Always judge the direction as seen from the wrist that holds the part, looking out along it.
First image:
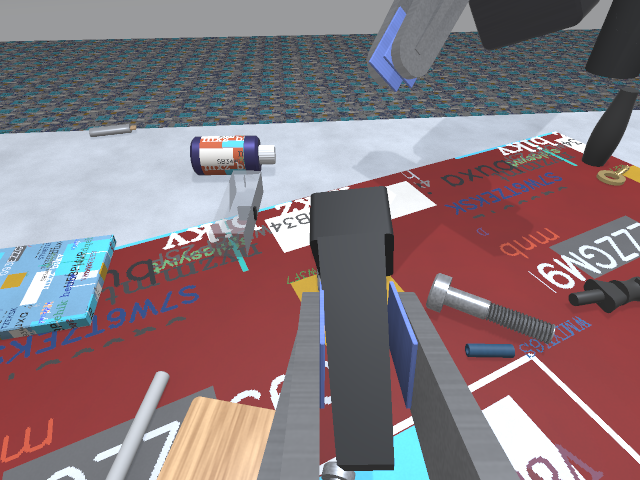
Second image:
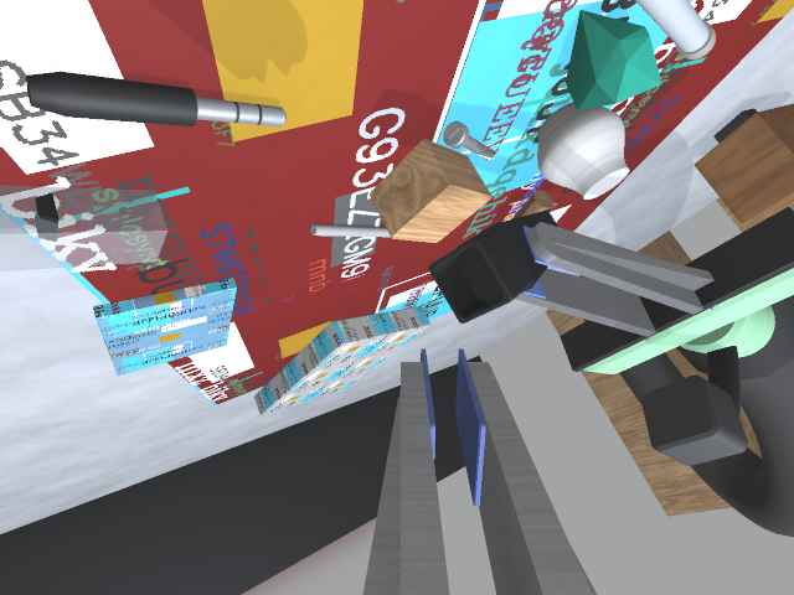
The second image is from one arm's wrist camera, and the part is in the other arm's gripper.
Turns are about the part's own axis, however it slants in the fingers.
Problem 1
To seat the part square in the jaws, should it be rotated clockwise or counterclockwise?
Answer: Clockwise

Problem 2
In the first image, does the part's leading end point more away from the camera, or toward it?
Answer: Away

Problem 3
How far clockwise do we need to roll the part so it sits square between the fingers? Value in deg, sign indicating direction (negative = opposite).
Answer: 9
